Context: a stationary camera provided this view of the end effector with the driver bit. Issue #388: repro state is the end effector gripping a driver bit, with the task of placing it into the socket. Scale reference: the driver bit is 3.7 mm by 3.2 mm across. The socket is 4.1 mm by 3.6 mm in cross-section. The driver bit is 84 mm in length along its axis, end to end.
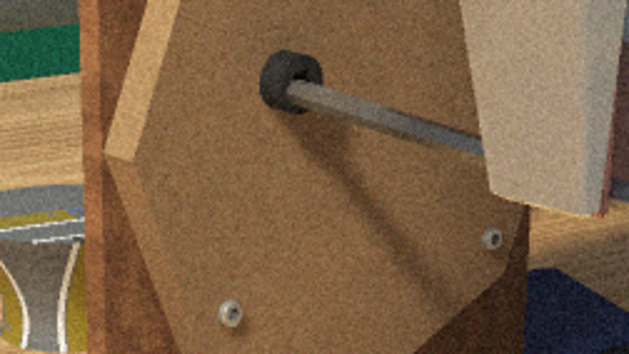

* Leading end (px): (295, 91)
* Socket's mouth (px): (302, 85)
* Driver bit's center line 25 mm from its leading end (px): (402, 125)
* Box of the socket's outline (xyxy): [292, 72, 311, 97]
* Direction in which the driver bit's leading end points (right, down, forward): [-0.60, -0.30, 0.74]
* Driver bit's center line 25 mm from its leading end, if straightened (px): (419, 122)
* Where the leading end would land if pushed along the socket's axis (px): (293, 90)
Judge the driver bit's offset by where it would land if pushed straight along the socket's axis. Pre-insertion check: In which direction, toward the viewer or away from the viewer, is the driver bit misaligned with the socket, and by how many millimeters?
Toward the viewer, 1.4 mm
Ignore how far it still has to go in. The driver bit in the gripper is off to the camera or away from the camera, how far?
To the camera, 1.4 mm.
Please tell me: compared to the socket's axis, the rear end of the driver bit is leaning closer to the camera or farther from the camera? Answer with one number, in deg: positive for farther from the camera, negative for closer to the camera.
-7
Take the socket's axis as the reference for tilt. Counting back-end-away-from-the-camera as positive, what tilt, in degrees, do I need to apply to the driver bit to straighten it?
7 degrees
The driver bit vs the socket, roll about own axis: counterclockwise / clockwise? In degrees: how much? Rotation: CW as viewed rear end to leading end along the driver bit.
Unclear from this view: somewhere between 26° clockwise and 7° counterclockwise. A closer look or another angle would help.
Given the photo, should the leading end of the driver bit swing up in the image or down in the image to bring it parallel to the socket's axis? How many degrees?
2° down
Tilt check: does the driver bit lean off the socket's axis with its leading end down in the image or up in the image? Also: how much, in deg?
2° up
